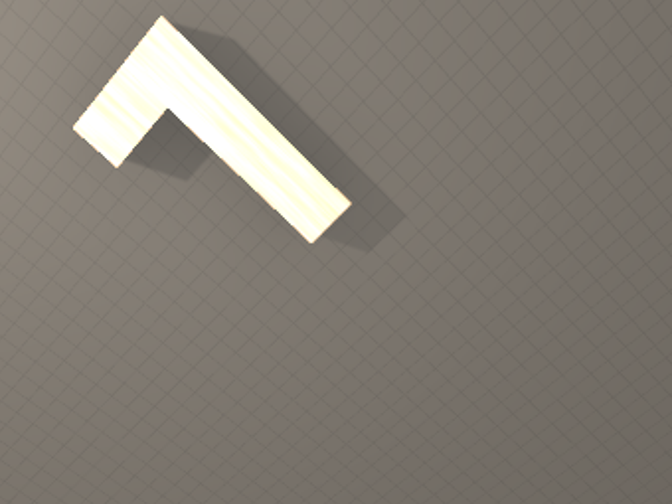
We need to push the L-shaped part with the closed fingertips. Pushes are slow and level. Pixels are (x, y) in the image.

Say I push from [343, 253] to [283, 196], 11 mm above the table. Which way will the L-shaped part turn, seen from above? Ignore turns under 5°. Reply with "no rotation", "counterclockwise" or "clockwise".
no rotation
